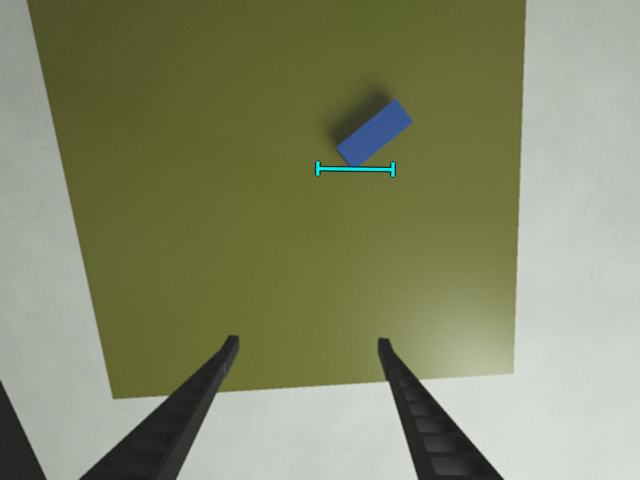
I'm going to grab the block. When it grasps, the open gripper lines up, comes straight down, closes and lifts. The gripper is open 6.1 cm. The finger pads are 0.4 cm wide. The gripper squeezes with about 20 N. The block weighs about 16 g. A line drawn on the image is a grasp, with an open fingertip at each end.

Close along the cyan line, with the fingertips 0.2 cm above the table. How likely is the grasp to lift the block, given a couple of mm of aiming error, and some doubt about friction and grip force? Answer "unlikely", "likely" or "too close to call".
unlikely

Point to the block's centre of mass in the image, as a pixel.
[373, 136]
